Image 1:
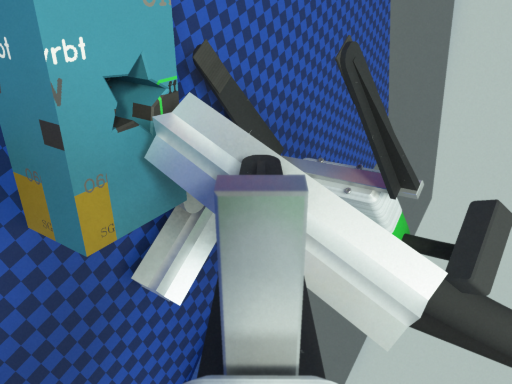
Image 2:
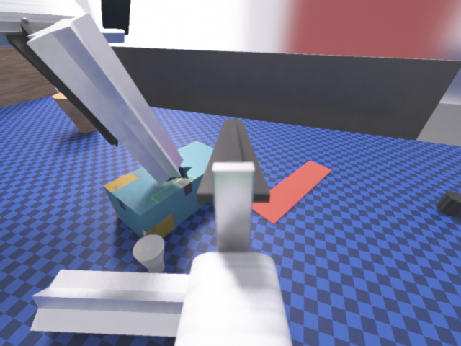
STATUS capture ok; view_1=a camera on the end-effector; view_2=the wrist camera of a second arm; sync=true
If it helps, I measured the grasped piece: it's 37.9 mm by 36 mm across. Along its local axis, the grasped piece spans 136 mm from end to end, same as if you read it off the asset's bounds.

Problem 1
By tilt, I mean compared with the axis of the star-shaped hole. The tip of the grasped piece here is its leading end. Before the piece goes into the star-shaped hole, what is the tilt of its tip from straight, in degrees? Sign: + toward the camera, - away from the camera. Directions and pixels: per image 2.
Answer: -12°
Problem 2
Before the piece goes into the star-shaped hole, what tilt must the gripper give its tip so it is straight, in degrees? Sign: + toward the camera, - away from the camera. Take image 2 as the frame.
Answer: +12°
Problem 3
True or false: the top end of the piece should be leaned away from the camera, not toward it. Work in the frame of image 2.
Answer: True
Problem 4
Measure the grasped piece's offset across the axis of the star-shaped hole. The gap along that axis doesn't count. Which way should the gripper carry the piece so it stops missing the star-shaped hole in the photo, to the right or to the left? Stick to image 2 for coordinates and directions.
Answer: It should carry it to the right.
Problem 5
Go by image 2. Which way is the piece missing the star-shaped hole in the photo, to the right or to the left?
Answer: It's missing it to the left.
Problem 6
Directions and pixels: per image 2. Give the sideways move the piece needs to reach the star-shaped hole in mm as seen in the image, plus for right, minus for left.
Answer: +8.2 mm
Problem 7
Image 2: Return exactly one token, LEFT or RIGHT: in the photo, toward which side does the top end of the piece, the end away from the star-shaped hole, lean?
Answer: LEFT
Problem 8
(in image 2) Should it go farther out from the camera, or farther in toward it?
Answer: Farther out from the camera, 14.6 mm.
